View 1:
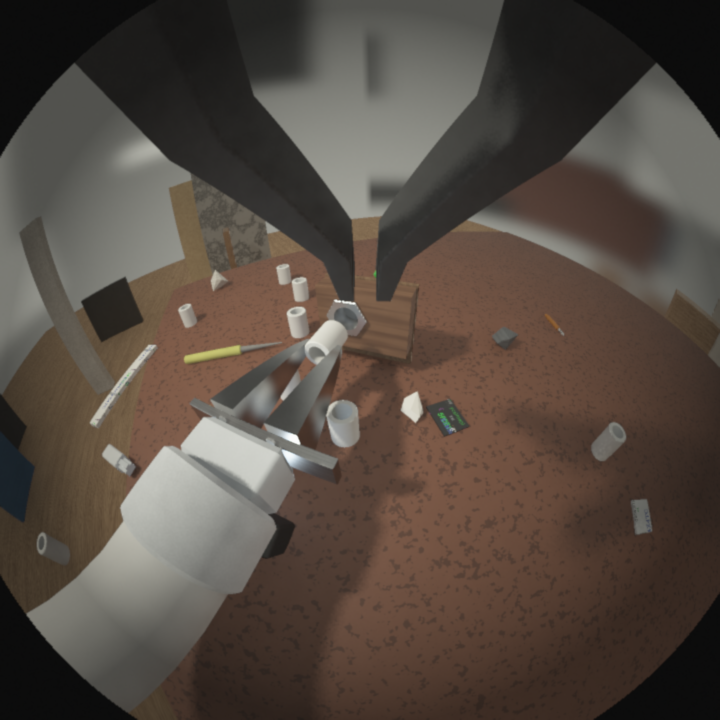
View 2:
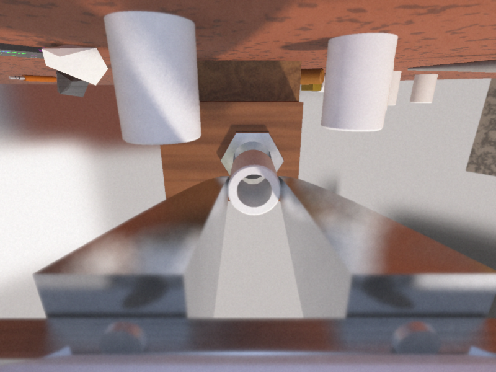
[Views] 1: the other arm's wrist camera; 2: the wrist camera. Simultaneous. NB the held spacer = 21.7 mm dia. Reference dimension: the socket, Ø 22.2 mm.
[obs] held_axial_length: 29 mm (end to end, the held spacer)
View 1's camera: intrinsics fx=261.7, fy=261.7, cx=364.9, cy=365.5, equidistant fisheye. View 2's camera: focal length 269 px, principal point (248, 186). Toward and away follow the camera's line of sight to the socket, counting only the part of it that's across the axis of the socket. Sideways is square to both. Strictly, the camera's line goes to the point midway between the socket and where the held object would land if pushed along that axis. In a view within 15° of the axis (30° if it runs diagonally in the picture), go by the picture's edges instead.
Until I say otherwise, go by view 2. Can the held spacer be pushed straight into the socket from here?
Yes. It's lined up and straight, so slide it straight in.
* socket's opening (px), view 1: (345, 319)
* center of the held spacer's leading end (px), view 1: (334, 332)
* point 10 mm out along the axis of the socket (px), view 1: (340, 325)
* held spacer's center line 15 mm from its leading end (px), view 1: (326, 343)
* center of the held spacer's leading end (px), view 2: (253, 170)
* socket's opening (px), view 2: (252, 160)
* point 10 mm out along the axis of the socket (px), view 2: (252, 165)
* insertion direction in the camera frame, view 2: [0.00, -0.33, 0.94]
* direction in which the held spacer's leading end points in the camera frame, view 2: [0.00, -0.33, 0.94]
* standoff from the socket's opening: 21.0 mm
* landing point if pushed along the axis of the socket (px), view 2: (252, 160)
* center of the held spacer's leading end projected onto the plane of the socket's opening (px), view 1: (345, 319)
